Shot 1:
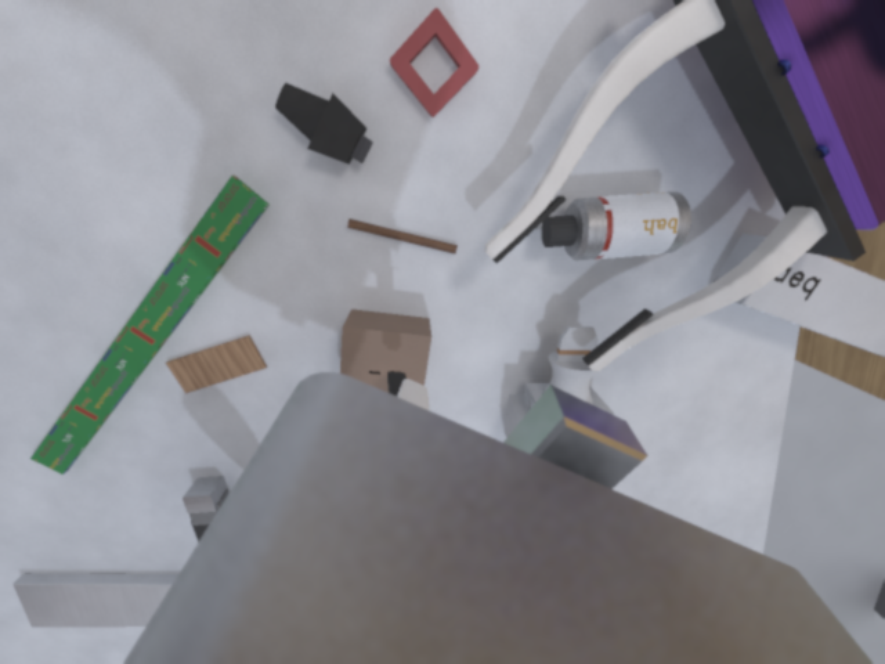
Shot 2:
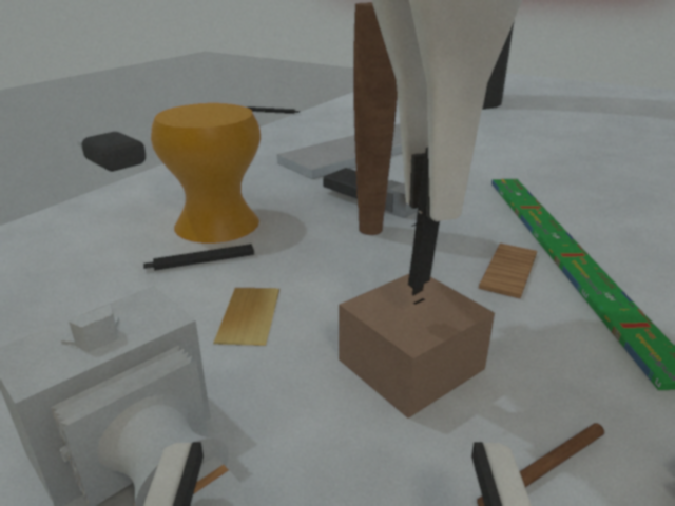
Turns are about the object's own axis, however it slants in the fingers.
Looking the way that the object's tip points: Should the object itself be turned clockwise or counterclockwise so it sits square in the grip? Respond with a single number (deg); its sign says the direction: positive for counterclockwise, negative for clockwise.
-19
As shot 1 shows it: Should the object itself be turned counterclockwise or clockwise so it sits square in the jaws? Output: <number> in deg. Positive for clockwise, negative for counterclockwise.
19
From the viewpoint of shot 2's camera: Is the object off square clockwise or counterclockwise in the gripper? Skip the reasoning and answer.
counterclockwise
